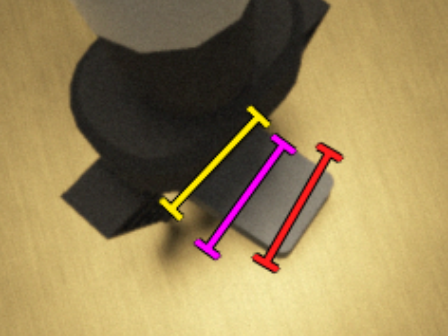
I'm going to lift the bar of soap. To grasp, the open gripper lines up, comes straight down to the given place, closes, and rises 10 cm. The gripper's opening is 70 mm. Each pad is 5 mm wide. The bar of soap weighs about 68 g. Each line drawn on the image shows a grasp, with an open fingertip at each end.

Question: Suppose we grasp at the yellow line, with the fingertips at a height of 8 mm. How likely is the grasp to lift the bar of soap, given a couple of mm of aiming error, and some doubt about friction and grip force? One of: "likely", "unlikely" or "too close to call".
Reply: likely
